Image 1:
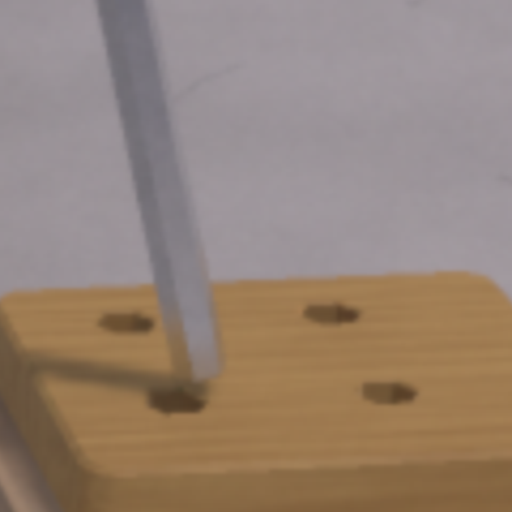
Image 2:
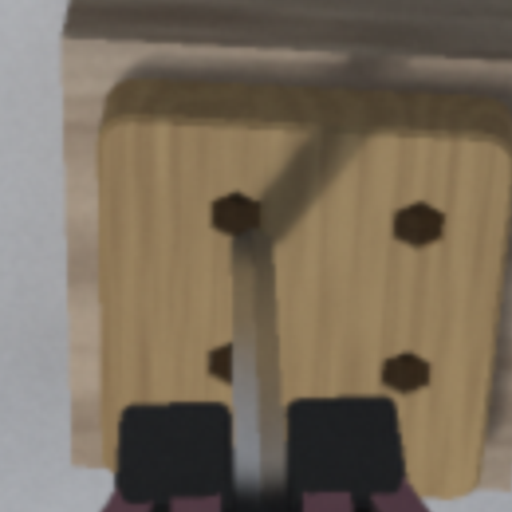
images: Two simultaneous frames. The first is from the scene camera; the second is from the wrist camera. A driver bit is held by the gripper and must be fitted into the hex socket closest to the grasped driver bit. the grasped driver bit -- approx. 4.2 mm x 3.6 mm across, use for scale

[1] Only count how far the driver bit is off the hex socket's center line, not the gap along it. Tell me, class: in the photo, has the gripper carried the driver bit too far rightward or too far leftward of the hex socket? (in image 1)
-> It has carried it too far rightward.
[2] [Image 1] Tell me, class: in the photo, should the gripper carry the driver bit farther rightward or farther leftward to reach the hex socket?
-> It should carry it farther leftward.
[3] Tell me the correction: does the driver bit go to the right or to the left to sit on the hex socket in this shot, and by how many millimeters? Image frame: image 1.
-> To the left, 2 millimeters
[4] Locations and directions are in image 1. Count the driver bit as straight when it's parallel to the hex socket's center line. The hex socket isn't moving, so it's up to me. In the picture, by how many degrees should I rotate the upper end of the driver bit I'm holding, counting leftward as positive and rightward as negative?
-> -14°
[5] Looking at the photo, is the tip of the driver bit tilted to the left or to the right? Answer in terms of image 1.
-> To the right.
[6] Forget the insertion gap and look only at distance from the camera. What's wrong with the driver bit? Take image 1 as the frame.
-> Too far from the camera.
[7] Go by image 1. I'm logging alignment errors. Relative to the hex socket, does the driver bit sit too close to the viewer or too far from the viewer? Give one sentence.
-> It sits too far from the viewer.
